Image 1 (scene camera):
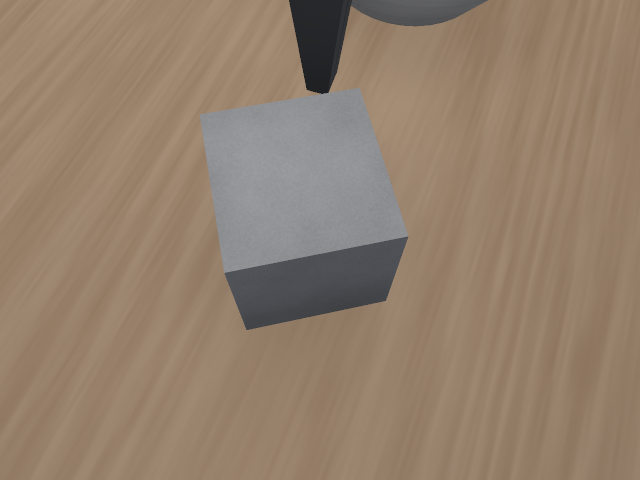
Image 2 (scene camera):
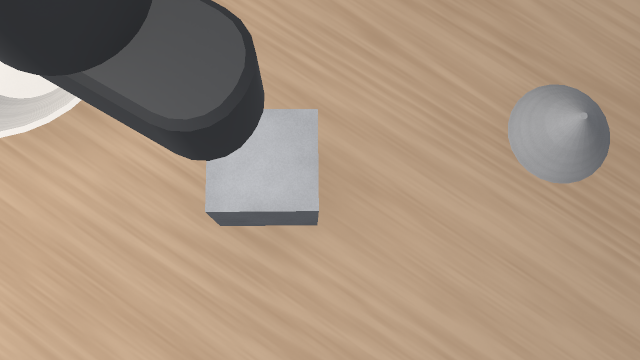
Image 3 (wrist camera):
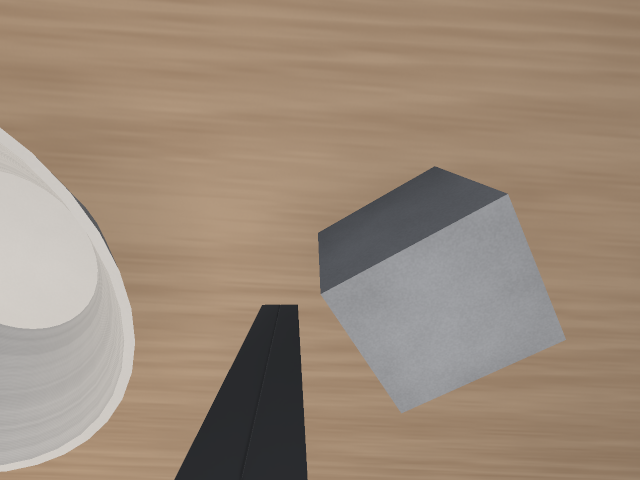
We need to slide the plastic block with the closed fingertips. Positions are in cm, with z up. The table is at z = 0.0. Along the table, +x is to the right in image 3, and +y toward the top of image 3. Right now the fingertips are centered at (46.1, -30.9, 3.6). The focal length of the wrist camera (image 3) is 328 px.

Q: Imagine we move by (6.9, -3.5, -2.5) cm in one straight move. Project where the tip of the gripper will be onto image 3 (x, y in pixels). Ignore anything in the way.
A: (435, 345)

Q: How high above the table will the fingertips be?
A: 1.1 cm

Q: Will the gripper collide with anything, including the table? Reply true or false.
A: true

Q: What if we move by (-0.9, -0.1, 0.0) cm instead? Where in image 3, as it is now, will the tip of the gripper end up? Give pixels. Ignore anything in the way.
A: (256, 314)

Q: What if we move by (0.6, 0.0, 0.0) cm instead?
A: (298, 312)

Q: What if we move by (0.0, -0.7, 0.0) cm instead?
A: (281, 328)

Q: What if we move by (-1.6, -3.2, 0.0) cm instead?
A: (243, 383)

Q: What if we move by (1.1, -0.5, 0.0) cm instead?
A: (311, 323)

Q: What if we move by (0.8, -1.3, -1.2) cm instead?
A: (303, 323)

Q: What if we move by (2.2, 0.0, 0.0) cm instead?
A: (342, 311)

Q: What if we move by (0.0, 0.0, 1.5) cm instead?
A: (276, 337)
